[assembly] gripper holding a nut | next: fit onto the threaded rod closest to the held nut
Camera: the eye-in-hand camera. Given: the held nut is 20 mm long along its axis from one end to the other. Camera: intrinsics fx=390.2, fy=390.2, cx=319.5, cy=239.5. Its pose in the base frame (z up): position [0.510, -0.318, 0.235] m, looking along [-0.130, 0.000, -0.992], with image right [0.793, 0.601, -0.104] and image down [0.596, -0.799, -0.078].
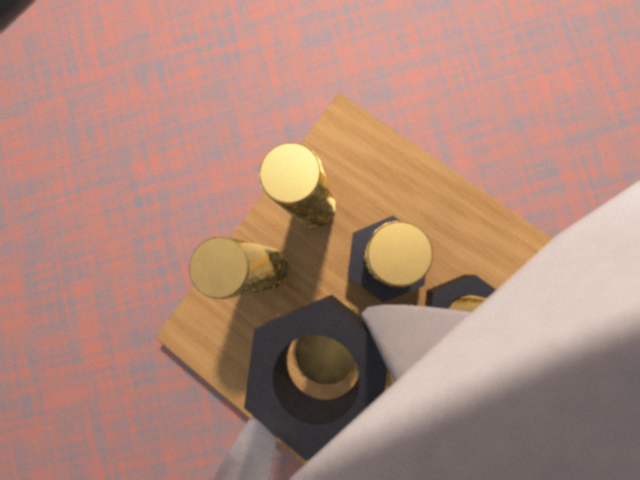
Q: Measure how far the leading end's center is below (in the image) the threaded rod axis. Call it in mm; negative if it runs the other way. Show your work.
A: Leading end at [323, 361], threaded rod at [325, 352]
Gap along the axis ≈ 8.4 mm
Pushed straight on, it lands at [326, 355]
Its miss has a component of 3.1 px toward the bottom of the picture
Scale that way ≈ 2.91 px/mm
Offset = 3.1 / 2.91 = 1.1 mm
=> +1.1

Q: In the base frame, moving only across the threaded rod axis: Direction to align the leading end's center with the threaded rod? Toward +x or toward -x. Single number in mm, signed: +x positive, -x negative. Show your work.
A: Move to the right ≈ -0.2 mm, along [0.80, 0.60, 0.00]
Move toward the bottom of the picture ≈ -1.1 mm, along [0.60, -0.80, 0.00]
x: -0.2 × 0.8 + -1.1 × 0.6 = -0.8 mm
=> -0.8

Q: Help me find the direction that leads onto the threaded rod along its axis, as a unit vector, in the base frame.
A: [0.00, 0.00, -1.00]

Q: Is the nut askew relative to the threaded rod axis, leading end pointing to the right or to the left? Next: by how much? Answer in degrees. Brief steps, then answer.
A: Leading end at [323, 361]
20 mm back along its center line: [315, 379]
If it were straight, that would be at [316, 378]
The difference has a component of 1.3 px to the left
At about 3.57 px/mm, that's 1.3 / 3.57 = 0.4 mm
Its tail end leans asin(0.4 / 20) = 1° that way, so its leading end points to the right
=> right, 1°

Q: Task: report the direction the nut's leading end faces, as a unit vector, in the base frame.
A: [0.01, 0.02, -1.00]
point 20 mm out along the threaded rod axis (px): [319, 366]
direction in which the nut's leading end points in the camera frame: [0.12, 0.06, 0.99]
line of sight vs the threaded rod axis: 13°
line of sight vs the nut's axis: 15°
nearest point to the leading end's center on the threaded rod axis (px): [323, 358]
